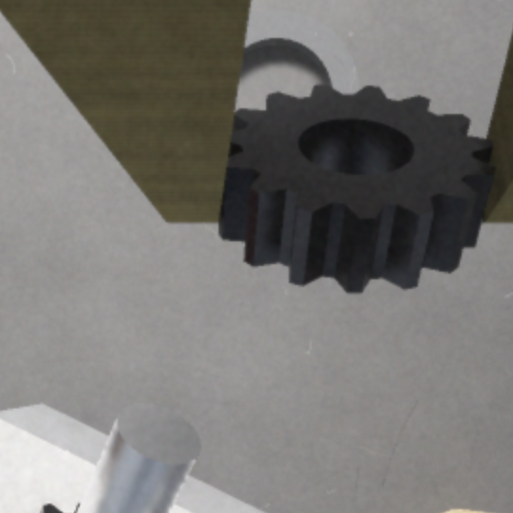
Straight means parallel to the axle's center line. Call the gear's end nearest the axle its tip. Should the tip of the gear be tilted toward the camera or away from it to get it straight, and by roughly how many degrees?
Toward the camera, 8°
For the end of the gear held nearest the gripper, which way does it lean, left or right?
left
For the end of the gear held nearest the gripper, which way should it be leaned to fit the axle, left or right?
right
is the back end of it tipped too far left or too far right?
left
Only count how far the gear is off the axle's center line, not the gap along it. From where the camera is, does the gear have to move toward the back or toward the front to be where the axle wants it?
front
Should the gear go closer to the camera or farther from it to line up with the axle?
Closer
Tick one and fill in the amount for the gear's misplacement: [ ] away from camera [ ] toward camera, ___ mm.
Away from camera, 4.4 mm
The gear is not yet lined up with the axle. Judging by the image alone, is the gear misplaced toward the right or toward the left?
Toward the right
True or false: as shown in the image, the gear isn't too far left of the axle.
True
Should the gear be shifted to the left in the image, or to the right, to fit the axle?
It should be shifted to the left.
